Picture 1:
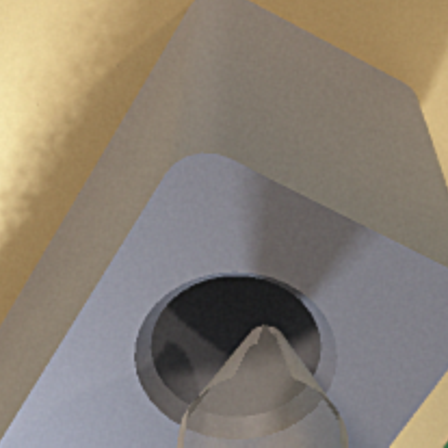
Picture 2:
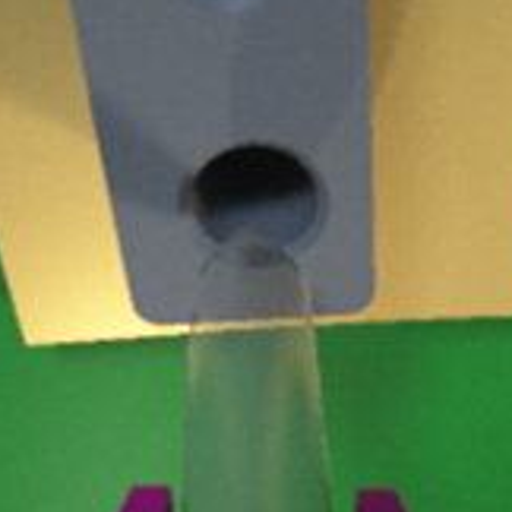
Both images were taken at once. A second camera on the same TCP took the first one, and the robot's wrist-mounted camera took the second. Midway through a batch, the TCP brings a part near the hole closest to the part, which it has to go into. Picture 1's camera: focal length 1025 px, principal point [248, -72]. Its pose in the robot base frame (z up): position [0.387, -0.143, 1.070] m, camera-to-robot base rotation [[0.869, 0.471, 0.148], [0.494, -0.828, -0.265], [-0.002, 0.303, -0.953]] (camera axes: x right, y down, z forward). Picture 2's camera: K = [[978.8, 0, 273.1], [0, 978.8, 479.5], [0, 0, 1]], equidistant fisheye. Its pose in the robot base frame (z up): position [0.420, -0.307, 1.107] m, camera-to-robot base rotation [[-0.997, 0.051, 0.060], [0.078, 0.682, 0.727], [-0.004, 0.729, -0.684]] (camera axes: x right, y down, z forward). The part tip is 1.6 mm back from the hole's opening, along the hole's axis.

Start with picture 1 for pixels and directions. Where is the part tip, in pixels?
[266, 341]

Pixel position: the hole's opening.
[235, 358]

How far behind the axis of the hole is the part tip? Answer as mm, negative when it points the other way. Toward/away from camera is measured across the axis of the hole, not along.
-3.8

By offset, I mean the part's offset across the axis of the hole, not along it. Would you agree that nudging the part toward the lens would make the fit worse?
Yes

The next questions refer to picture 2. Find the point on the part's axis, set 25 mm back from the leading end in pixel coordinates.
[251, 327]

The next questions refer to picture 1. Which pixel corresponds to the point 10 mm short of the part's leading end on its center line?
[264, 400]

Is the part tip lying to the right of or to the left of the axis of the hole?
right

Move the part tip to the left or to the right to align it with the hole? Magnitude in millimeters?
3.8 mm left

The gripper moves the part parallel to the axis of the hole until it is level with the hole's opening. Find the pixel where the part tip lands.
[265, 332]

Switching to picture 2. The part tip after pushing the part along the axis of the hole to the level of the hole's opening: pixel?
[248, 232]

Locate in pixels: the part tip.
[248, 237]

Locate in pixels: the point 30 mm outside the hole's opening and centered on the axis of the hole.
[249, 313]

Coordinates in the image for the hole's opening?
[253, 206]
